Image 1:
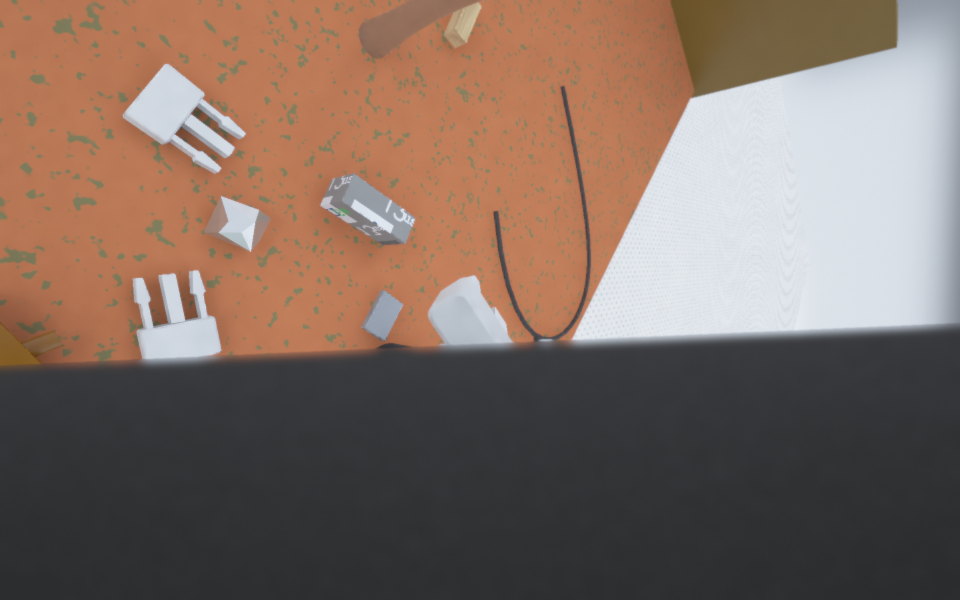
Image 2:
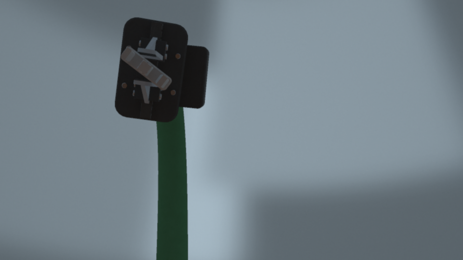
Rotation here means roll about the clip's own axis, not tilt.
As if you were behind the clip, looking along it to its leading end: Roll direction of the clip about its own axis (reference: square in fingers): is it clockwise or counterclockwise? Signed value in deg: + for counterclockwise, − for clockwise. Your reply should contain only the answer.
30
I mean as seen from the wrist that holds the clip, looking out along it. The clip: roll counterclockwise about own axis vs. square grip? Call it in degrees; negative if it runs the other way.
30
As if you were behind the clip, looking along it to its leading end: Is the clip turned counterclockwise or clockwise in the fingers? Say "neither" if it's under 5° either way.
counterclockwise
